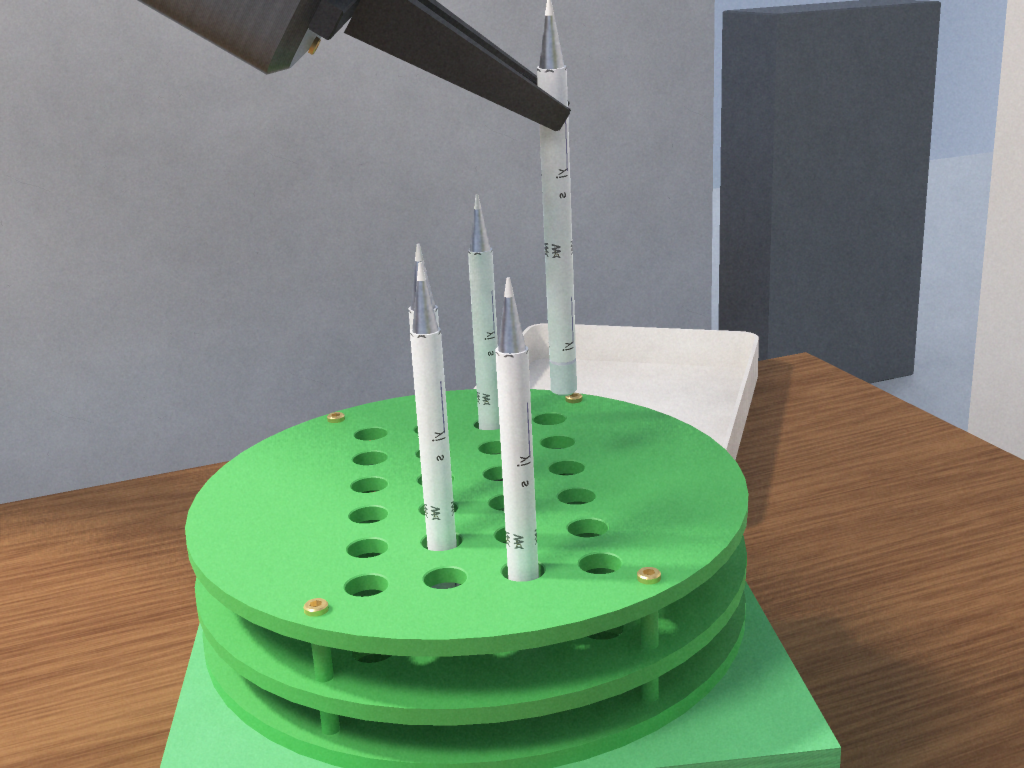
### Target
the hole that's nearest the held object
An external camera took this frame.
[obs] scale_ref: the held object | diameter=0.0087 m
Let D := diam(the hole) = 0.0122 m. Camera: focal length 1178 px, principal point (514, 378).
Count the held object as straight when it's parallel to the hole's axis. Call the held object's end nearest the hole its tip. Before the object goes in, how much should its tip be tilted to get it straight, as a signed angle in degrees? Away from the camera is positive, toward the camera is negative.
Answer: -5°

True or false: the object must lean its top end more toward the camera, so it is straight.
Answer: False

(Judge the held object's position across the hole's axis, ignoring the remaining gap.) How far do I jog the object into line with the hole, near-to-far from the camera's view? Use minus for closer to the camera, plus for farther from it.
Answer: +1.3 mm

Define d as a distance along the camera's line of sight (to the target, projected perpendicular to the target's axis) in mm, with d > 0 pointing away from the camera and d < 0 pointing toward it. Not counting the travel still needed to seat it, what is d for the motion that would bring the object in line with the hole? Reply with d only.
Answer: 1.3
